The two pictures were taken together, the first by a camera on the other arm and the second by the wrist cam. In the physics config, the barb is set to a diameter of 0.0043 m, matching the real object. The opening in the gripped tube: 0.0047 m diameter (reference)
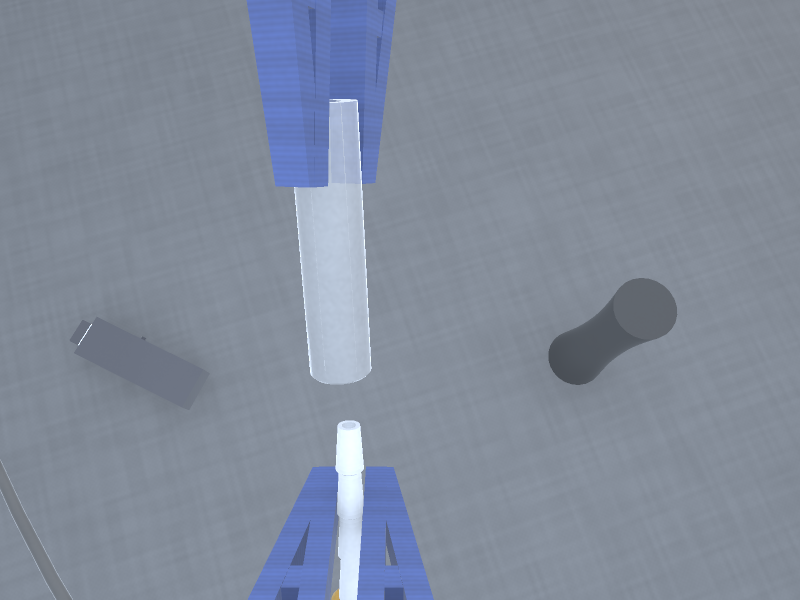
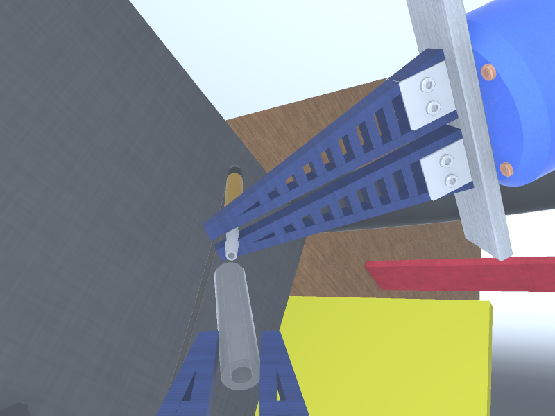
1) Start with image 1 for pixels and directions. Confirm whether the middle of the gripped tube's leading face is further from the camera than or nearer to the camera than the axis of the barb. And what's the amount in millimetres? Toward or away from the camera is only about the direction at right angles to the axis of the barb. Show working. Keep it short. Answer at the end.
Image 1: leading end at [341, 371], barb at [348, 425]
Image 2: leading end at [229, 274], barb at [231, 255]
Let g be the gap along the axis, d the offset away from image 1's camera, and s the offset to the right in image 1
s ≈ -1.0 mm
In image 1 it looks 7.7 mm out along the axis: 0.9 g + 0.44 d = 7.7
In image 2 it looks -0.3 mm across the axis (right is positive): -0.85 d - 0.53 s = -0.3
Solving: g = 8.1 mm, d = 1.0 mm
Answer: 1.0 mm further
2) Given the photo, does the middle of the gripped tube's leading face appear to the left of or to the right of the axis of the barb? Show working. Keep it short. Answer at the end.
Leading end at [341, 371], barb at [348, 425]
Gap along the axis ≈ 8.1 mm
Pushed straight on, it lands at [342, 422]
Its miss has a component of 6.6 px to the left
Scale that way ≈ 6.78 px/mm
Offset = 6.6 / 6.78 = 1.0 mm
Answer: left
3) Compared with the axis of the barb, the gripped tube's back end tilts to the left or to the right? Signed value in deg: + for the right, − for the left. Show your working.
Leading end at [341, 371]
20 mm back along its center line: [331, 238]
If it were straight, that would be at [337, 235]
The difference has a component of 5.8 px to the left
At about 7.37 px/mm, that's 5.8 / 7.37 = 0.8 mm
Its back end leans asin(0.8 / 20) = 2° that way, so its leading end points to the right
Answer: -2
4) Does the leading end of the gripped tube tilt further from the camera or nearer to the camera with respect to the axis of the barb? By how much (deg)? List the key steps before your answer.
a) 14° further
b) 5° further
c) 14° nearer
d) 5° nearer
Leading end at [341, 371]
20 mm back along its center line: [331, 238]
If it were straight, that would be at [337, 235]
The difference has a component of 2.1 px nearer to the camera
At about 1.23 px/mm, that's 2.1 / 1.23 = 1.7 mm
Its back end leans asin(1.7 / 20) = 5° that way, so its leading end points further from the camera
Answer: b
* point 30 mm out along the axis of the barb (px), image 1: [344, 222]
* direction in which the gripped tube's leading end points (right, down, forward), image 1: [0.03, 0.94, 0.34]
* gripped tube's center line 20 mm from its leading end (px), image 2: [235, 320]
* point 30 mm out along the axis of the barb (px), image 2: [228, 322]
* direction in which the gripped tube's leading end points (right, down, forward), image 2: [-0.16, -0.43, 0.89]
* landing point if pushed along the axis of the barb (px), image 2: [230, 259]
